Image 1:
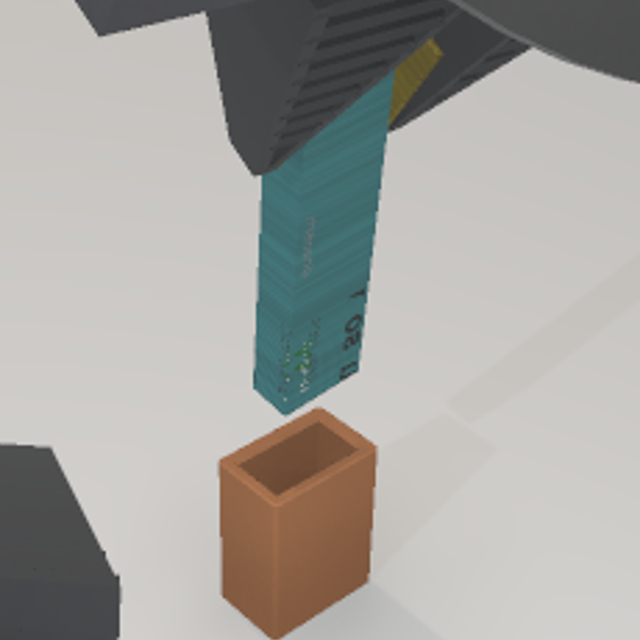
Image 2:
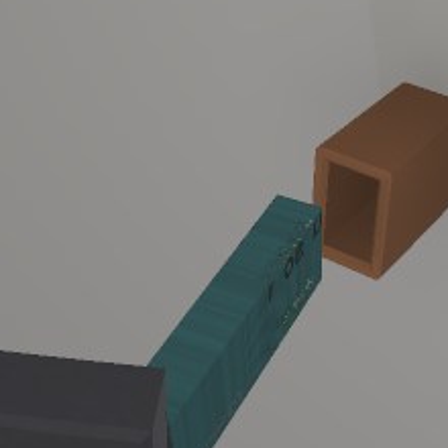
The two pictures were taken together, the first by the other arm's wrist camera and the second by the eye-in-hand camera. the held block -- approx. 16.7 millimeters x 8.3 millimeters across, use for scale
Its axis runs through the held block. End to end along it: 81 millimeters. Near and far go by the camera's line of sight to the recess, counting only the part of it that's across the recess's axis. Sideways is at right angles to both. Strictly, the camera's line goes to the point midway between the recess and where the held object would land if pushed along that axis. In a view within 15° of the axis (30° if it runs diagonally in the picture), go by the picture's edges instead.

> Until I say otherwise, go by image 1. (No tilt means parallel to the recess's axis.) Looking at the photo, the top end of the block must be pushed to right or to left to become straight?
left
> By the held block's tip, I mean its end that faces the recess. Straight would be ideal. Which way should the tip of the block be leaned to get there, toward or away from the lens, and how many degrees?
Toward the lens, 10°
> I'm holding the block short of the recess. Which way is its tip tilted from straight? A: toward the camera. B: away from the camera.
B
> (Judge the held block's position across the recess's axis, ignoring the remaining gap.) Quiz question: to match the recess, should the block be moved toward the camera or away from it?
Toward it
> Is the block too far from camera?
Yes
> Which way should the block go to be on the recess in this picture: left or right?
left
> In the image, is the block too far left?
No
